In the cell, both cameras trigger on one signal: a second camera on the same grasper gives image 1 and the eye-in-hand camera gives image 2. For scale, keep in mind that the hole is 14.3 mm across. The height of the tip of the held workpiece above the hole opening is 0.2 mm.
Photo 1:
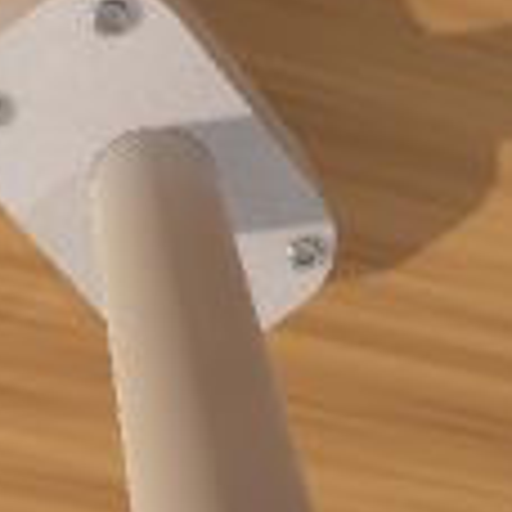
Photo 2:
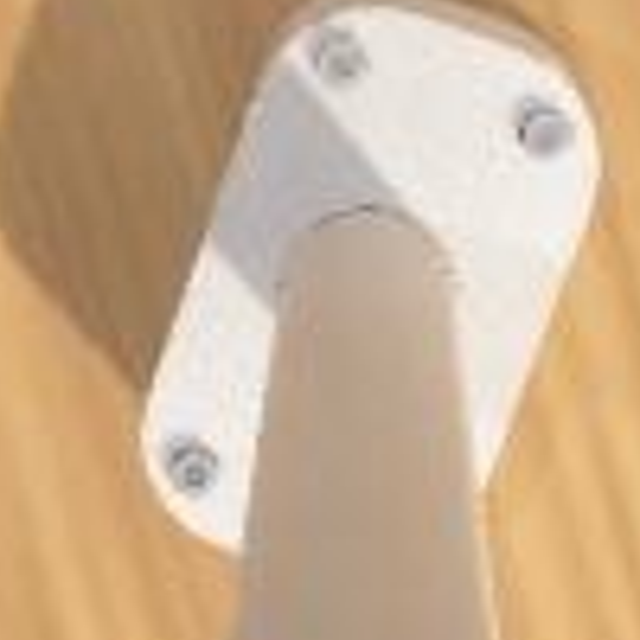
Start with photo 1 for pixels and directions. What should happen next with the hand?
It's lined up and straight, so push it straight in.
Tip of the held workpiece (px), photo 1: (154, 187)
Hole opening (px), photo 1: (154, 187)
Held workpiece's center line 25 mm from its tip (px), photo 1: (176, 292)
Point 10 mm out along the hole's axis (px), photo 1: (162, 226)
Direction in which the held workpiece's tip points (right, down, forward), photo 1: [-0.13, -0.47, 0.87]
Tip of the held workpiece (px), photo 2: (367, 295)
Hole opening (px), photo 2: (367, 295)
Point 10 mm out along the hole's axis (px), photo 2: (367, 327)
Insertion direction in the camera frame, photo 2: [0.02, -0.18, 0.98]
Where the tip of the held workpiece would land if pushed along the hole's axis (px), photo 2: (367, 295)
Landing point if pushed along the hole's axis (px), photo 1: (154, 187)
